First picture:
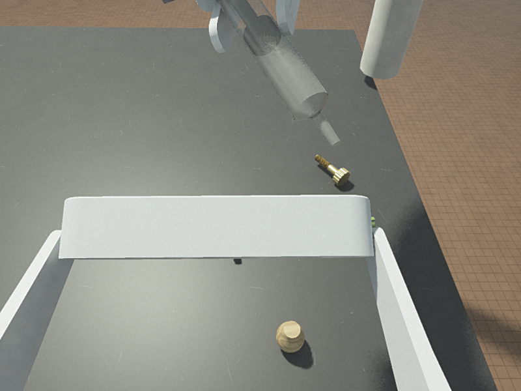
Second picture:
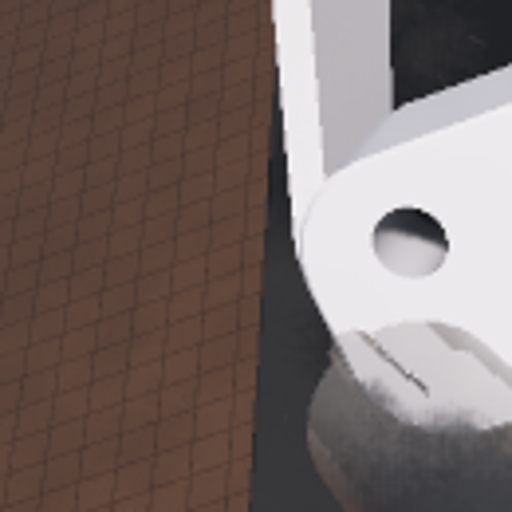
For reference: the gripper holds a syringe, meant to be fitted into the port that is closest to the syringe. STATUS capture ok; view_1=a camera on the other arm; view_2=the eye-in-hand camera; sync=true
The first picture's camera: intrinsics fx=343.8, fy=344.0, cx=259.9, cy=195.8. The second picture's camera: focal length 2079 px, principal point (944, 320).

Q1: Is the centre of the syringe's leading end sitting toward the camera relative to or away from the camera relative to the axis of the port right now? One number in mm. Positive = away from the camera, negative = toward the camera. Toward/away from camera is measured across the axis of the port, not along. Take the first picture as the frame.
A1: +2

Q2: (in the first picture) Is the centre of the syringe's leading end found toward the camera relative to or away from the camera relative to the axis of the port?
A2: Away
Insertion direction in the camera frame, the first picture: [0.01, 0.98, -0.20]
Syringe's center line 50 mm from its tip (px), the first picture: (257, 29)
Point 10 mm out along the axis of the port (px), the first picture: (336, 166)
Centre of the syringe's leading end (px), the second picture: (352, 351)
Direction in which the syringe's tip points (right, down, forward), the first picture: [0.47, 0.83, -0.29]
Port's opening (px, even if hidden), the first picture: (338, 199)
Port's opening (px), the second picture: (410, 243)
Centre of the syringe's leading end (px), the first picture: (336, 144)
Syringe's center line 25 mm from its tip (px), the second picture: (462, 475)
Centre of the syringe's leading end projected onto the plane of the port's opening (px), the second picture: (410, 264)

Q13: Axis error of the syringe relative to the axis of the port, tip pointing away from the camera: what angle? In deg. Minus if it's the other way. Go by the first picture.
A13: -1

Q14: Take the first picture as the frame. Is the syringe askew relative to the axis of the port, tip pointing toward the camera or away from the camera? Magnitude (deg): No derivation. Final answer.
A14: Toward, 1 degree

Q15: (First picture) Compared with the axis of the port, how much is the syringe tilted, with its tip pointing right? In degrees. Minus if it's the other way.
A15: +29
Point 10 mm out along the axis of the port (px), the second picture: (378, 289)
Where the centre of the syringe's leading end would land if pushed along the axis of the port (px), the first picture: (339, 200)
